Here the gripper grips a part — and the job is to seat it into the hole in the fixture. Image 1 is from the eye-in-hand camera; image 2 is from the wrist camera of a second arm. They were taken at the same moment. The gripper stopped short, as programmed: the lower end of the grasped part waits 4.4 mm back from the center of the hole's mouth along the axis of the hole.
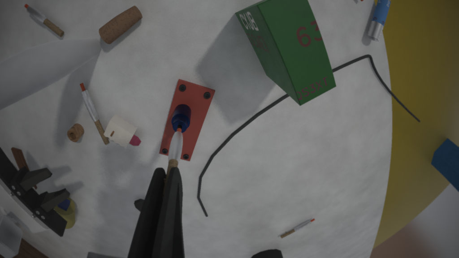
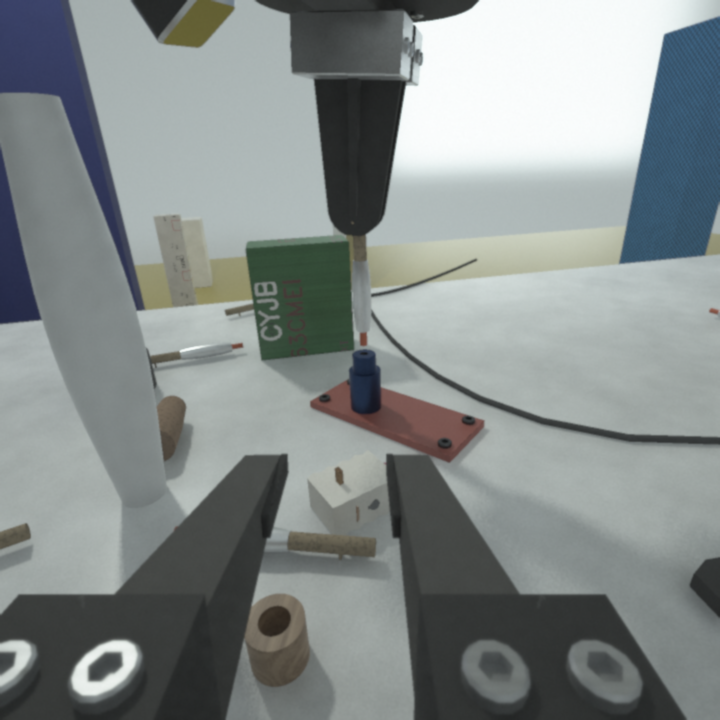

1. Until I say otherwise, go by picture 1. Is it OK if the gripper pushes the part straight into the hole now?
Yes. It's lined up and straight, so push it straight in.
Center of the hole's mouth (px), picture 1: (179, 127)
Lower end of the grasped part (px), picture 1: (179, 130)
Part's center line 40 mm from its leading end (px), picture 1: (173, 163)
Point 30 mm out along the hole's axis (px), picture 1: (175, 149)
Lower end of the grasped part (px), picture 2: (363, 344)
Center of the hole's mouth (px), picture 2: (364, 353)
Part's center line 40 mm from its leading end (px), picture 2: (360, 258)
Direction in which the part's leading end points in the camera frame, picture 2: [0.04, 0.91, 0.41]
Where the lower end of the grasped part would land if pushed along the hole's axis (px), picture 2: (364, 353)
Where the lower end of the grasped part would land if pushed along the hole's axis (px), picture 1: (179, 127)
